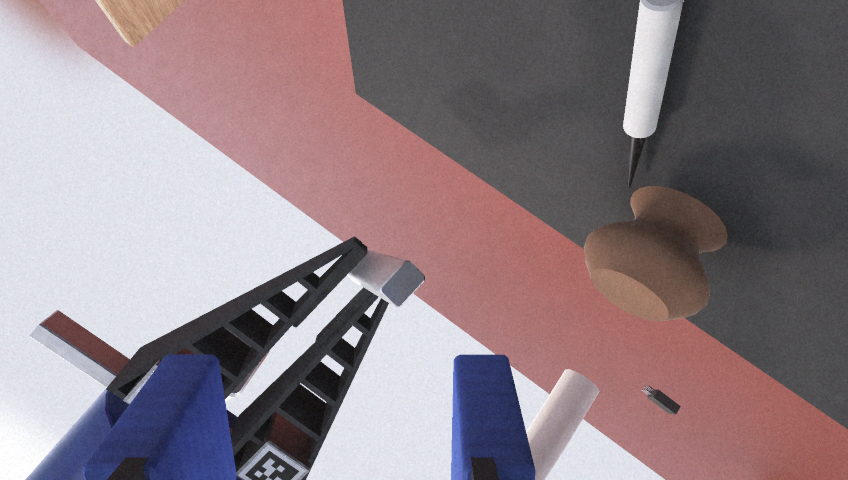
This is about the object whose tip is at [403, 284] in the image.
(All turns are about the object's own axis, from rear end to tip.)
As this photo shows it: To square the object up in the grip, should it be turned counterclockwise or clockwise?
counterclockwise
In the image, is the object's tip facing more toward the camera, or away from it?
toward
